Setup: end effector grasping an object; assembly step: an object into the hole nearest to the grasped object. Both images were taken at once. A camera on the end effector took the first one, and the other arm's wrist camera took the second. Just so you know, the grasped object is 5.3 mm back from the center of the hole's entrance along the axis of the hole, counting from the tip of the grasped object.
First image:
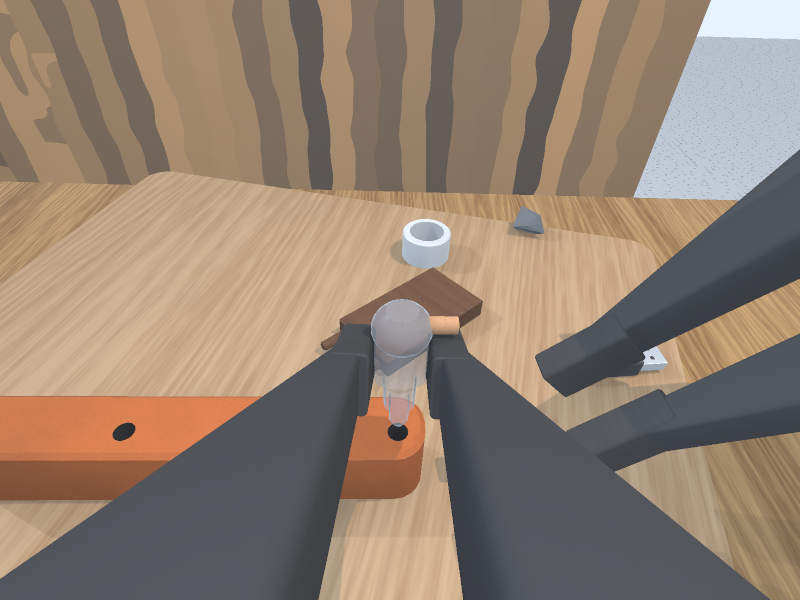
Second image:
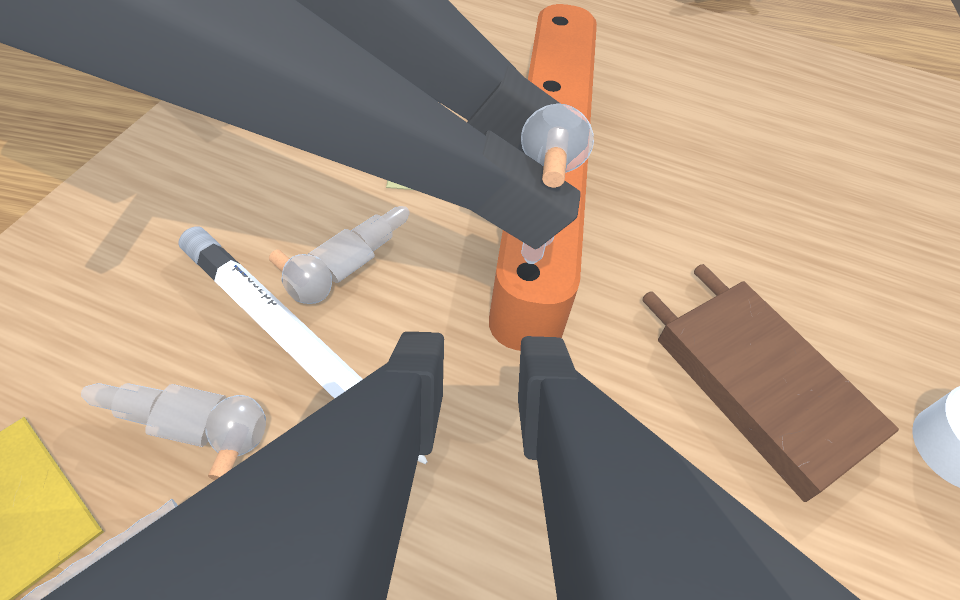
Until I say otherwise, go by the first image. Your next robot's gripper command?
It's lined up and straight, so guide it straight in.
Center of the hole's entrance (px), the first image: (397, 431)
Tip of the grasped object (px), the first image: (398, 422)
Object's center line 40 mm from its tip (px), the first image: (401, 334)
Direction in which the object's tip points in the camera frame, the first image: [-0.03, 0.74, 0.67]
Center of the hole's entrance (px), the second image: (528, 271)
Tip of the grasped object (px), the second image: (530, 259)
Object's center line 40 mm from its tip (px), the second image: (555, 146)
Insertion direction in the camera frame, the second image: [-0.07, 0.58, 0.81]
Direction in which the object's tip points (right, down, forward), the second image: [-0.07, 0.58, 0.81]
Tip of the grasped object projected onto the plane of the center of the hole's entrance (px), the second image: (528, 271)
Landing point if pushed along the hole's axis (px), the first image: (397, 431)
